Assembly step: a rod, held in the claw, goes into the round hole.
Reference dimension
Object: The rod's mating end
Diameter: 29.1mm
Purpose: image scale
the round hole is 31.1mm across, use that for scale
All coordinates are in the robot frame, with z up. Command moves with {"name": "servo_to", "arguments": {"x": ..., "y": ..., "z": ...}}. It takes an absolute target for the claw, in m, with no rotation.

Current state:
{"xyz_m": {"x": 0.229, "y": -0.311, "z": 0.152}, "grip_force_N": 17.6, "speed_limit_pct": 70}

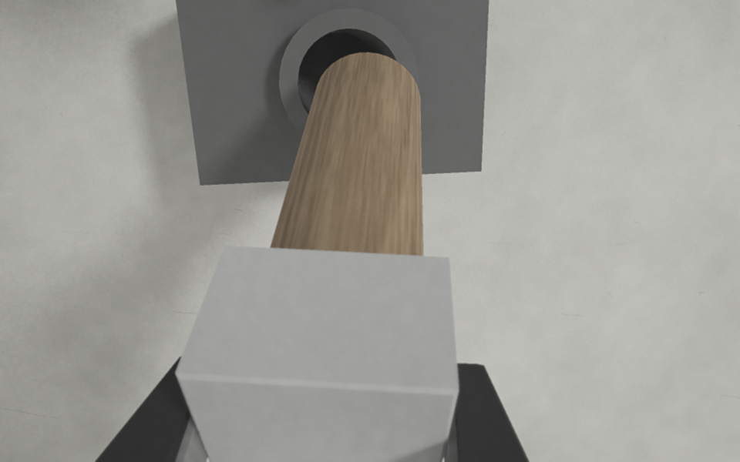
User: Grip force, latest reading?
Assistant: 17.6 N

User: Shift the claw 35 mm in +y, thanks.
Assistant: {"name": "servo_to", "arguments": {"x": 0.229, "y": -0.276, "z": 0.152}}
